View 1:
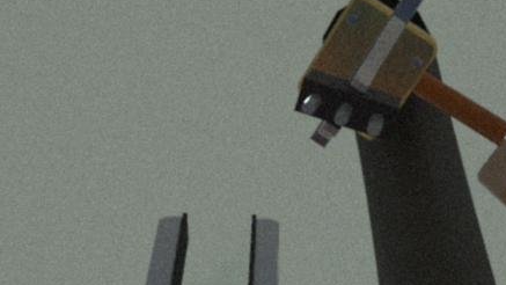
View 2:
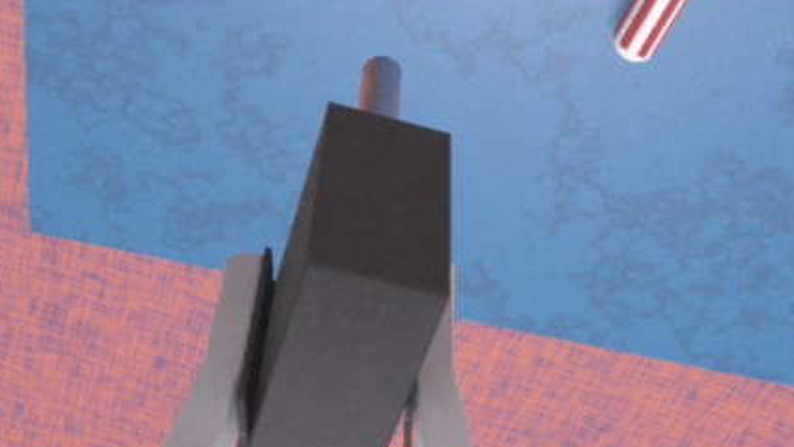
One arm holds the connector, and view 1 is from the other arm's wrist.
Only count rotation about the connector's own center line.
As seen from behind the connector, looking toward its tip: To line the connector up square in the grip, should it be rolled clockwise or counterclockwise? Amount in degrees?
Counterclockwise, 15.5°
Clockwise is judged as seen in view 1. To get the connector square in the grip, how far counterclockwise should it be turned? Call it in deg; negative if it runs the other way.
-15.5
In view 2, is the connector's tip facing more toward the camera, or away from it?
Away
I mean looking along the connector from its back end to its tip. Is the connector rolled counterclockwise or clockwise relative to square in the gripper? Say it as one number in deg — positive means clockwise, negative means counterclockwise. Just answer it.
15.5
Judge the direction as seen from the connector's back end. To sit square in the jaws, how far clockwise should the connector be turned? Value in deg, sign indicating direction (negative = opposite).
-15.5
